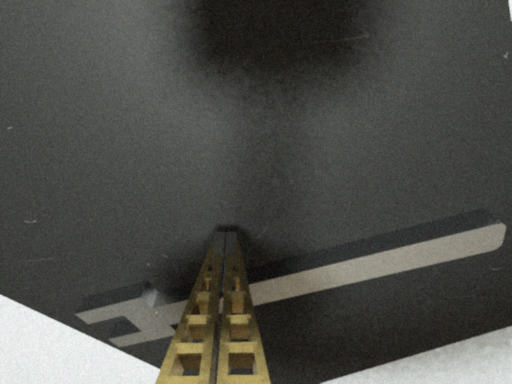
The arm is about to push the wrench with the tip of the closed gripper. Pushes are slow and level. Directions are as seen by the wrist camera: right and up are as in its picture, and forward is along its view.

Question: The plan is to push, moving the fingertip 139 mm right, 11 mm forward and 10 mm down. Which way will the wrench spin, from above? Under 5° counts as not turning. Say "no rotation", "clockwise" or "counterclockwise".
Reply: clockwise

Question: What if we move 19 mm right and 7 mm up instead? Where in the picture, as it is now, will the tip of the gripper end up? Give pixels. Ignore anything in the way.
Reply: (262, 223)
